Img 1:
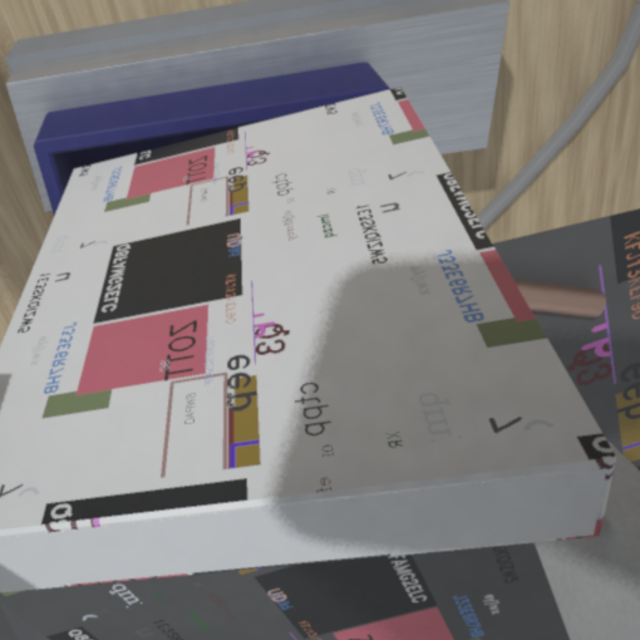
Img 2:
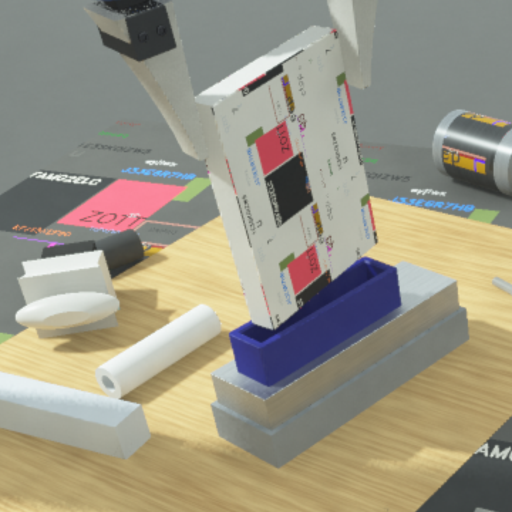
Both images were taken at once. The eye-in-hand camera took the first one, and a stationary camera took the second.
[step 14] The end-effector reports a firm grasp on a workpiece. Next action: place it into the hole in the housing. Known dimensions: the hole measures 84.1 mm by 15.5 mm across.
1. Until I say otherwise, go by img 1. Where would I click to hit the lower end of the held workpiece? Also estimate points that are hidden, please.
[234, 155]
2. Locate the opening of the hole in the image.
[213, 159]
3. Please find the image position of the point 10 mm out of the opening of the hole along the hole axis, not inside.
[215, 175]
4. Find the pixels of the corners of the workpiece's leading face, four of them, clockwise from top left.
[76, 170], [399, 88], [403, 140], [93, 213]
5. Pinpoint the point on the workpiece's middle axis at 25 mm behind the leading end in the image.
[234, 203]
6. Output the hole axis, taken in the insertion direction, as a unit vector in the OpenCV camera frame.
[-0.01, -0.62, 0.78]
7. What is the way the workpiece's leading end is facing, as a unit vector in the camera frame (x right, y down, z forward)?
[0.06, -0.64, 0.76]
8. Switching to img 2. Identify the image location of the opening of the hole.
[315, 299]
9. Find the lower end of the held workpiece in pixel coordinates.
[317, 281]
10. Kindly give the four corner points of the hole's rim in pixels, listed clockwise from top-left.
[240, 331], [364, 260], [386, 268], [261, 341]
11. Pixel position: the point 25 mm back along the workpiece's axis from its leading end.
[307, 237]
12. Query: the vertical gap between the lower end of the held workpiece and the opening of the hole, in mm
6.5 mm
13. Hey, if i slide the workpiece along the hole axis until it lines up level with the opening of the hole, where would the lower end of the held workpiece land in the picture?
[319, 292]
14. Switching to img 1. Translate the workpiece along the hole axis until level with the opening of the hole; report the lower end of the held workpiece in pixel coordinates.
[232, 146]
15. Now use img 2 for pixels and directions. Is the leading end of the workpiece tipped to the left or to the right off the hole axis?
Right
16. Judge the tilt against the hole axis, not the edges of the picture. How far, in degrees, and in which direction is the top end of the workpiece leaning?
3° to the left
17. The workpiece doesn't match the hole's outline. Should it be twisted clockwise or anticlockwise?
clockwise
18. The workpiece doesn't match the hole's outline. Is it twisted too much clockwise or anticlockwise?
anticlockwise
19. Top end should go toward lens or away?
away
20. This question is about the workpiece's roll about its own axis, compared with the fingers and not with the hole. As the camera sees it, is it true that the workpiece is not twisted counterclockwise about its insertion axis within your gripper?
No
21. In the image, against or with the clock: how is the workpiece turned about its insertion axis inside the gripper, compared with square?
against the clock
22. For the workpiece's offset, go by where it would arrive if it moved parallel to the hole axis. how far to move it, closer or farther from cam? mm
closer, 5.7 mm
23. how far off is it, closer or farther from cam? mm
farther, 5.7 mm
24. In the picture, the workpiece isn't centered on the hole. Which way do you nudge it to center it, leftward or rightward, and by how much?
Leftward, 2.5 mm
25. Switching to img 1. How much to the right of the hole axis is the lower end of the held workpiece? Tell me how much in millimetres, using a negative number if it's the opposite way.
5.6
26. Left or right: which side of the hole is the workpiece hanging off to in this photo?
right
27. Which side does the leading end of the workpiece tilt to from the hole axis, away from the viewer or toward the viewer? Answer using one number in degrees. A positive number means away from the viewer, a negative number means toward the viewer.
-1
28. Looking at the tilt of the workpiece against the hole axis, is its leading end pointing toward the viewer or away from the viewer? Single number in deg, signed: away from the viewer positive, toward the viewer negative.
-1
